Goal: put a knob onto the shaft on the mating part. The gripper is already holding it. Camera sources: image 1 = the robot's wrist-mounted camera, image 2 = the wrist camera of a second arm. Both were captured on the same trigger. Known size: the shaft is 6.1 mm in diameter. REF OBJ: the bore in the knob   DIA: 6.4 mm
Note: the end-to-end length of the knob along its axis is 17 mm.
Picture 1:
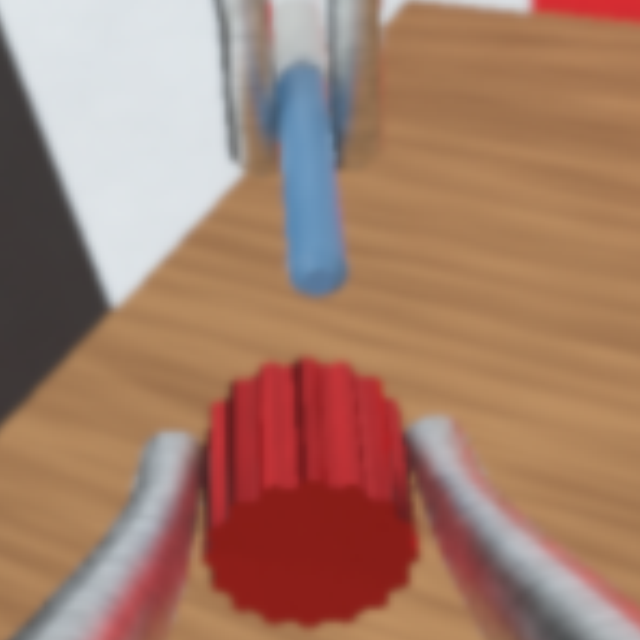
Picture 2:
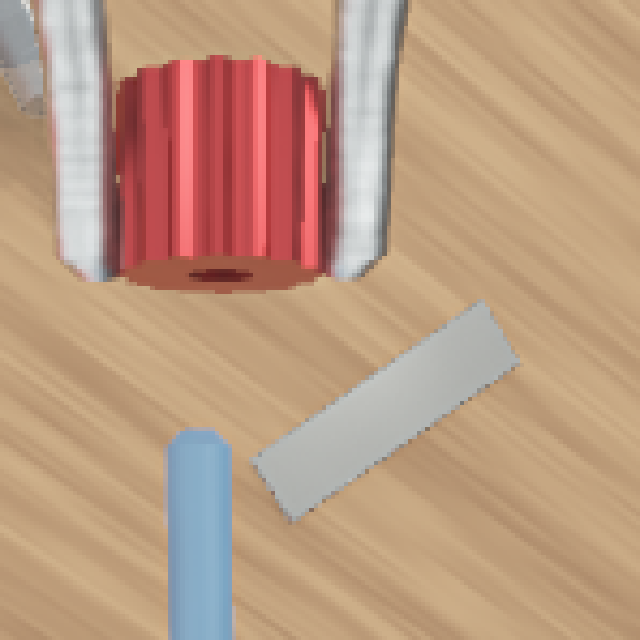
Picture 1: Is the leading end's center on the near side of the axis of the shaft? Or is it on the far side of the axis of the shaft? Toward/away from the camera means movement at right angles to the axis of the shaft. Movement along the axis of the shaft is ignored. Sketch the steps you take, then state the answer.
Picture 1: leading end at [304, 434], shaft at [319, 281]
Picture 2: leading end at [220, 275], shaft at [197, 430]
Let g be the gap along the axis, d the offset away from picture 1's camera, and s the offset to the right in picture 1
s ≈ -2.7 mm
In picture 1 it looks 14.6 mm out along the axis: 0.59 g + 0.81 d + 0.01 s = 14.6
In picture 2 it looks 14.5 mm out along the axis: 1.0 g - 0.08 d = 14.5
Solving: g = 15.1 mm, d = 7.1 mm
Answer: Far side

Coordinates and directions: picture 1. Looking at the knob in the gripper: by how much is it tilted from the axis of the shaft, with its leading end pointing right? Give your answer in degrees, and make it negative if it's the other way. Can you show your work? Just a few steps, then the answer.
Leading end at [304, 434]
10 mm back along its center line: [308, 506]
If it were straight, that would be at [310, 505]
The difference has a component of 1.3 px left
At about 10.76 px/mm, that's 1.3 / 10.76 = 0.1 mm
Its rear end leans asin(0.1 / 10) = 1° that way, so its leading end points right
Answer: +1
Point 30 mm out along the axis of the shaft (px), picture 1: [338, 486]
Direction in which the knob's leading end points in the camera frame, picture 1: [-0.05, -0.69, 0.73]
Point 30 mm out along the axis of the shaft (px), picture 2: [192, 87]
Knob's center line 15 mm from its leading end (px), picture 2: [220, 110]
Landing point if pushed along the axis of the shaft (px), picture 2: [222, 436]
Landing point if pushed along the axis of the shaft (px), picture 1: [298, 338]
